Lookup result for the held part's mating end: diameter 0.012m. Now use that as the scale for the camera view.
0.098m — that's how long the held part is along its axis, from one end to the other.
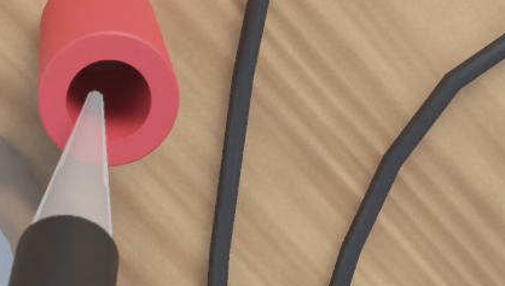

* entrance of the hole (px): (108, 100)
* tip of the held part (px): (95, 97)
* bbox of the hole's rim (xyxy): [65, 59, 151, 141]
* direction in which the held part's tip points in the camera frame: [0.06, -0.54, 0.84]
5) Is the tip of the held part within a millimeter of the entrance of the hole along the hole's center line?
yes
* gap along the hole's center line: 0.5 mm
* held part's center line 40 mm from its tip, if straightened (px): (106, 190)
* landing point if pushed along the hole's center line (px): (95, 96)
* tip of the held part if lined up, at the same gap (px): (109, 101)
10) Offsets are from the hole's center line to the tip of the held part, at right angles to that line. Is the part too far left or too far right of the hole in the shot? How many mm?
Left, 2.1 mm
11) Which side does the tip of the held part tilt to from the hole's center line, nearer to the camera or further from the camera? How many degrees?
nearer, 12°
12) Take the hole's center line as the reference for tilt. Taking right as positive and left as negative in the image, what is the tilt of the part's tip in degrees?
9°
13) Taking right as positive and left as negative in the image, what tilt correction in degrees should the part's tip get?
-9°
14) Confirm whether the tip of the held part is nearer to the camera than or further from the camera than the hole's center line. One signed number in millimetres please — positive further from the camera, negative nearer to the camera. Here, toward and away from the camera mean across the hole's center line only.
-1.0
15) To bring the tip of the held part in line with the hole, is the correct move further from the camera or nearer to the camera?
further
